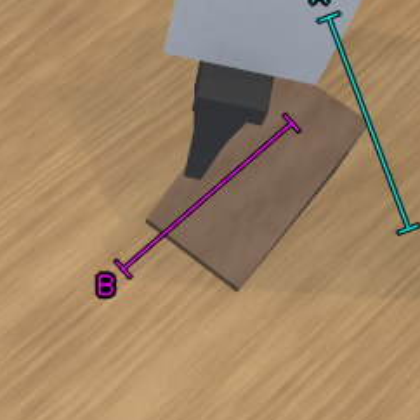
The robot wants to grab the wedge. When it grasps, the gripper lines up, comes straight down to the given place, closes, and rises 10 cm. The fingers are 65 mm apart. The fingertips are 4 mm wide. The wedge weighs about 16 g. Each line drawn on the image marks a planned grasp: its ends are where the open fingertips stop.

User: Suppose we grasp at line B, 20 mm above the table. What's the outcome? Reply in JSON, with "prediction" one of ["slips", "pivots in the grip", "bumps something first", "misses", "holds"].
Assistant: {"prediction": "bumps something first"}
